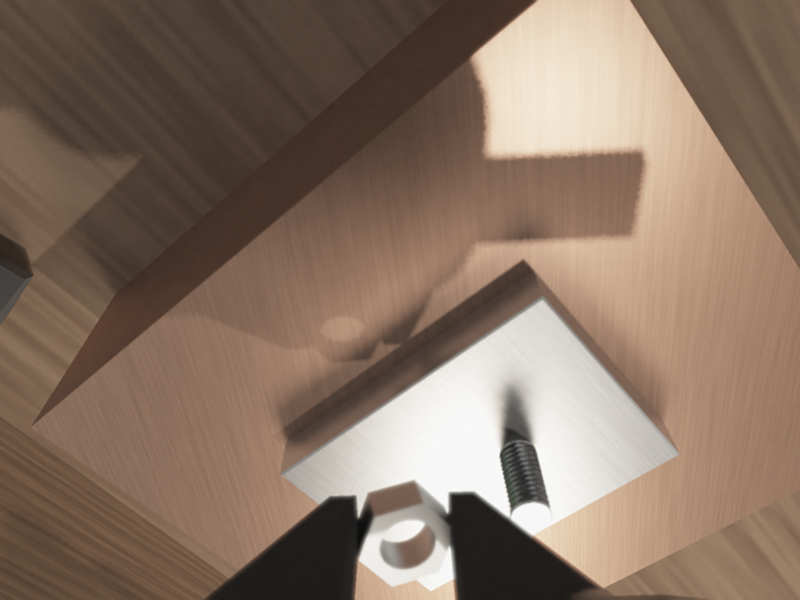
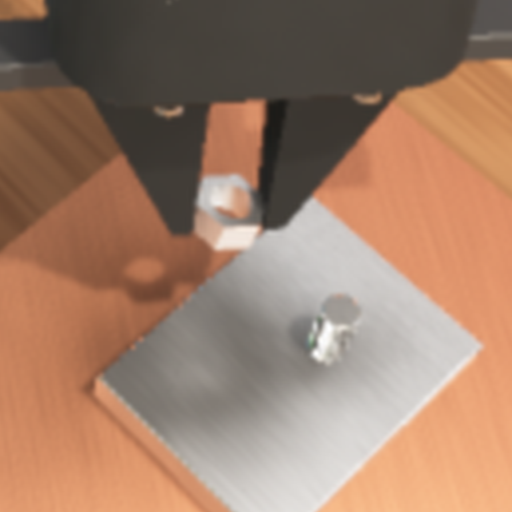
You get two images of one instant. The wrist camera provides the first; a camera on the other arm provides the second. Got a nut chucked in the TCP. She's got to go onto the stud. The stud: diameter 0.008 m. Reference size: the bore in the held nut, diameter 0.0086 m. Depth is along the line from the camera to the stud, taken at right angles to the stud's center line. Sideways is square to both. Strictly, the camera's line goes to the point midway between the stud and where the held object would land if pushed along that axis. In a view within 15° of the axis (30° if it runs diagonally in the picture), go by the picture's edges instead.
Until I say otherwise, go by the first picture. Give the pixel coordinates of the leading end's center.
(399, 518)
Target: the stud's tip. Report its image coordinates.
(531, 517)
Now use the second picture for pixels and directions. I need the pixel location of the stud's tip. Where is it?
(341, 311)
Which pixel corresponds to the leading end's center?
(221, 223)
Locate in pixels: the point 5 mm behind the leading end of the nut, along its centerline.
(228, 207)
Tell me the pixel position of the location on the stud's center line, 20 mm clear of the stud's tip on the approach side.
(361, 266)
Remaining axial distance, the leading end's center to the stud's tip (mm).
12.5 mm
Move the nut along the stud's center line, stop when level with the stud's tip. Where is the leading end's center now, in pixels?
(213, 252)
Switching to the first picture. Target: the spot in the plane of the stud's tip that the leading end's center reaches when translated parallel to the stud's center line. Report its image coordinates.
(398, 462)
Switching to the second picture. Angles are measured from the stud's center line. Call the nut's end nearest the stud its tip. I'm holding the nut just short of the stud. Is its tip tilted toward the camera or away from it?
Toward the camera.
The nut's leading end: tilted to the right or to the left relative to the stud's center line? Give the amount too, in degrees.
Left, 5 degrees
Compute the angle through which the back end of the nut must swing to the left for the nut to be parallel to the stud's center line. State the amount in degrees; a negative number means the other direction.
+5
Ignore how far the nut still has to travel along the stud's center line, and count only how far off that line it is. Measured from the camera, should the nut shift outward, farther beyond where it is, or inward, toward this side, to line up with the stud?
Inward
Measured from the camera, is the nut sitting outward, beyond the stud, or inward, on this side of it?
Outward
